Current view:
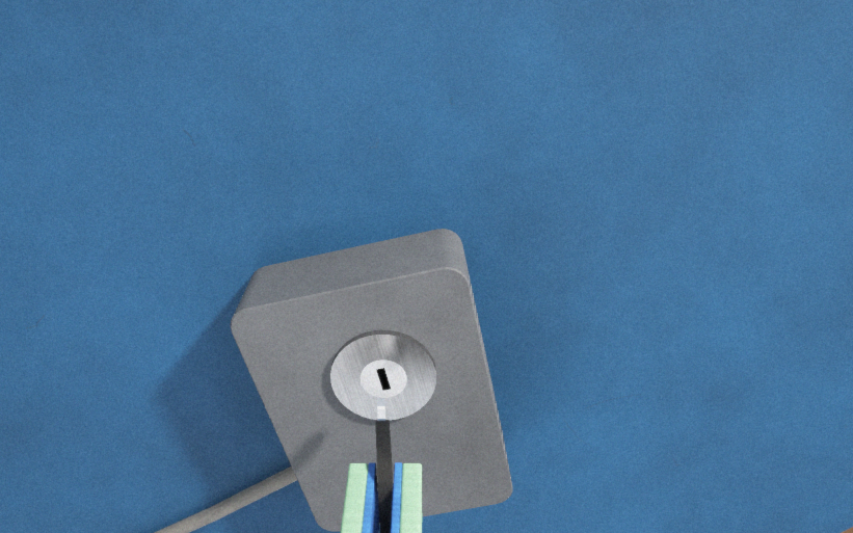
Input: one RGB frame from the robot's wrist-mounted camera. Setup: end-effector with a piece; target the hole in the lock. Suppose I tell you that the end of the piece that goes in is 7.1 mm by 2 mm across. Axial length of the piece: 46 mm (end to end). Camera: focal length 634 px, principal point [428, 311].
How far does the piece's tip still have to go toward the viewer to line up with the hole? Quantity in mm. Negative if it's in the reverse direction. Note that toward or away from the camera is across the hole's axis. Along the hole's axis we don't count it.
-0.4
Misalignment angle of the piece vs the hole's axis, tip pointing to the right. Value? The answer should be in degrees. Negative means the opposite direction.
-3
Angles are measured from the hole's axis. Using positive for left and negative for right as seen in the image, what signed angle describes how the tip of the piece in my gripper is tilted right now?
3°
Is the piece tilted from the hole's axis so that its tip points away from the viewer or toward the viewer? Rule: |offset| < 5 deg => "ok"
away
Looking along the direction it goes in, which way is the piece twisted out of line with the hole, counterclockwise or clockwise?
It's twisted 13° clockwise out of line.
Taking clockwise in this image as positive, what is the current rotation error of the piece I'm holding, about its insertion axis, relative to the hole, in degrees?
+13°
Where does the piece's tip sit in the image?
[380, 401]
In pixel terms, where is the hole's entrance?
[383, 379]
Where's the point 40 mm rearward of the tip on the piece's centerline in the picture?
[385, 494]
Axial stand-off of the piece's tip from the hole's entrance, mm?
10.5 mm
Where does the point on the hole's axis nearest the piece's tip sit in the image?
[382, 402]
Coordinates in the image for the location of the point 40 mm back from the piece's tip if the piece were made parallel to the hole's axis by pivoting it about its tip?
[372, 519]
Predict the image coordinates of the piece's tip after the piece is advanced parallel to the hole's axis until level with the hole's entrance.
[382, 377]
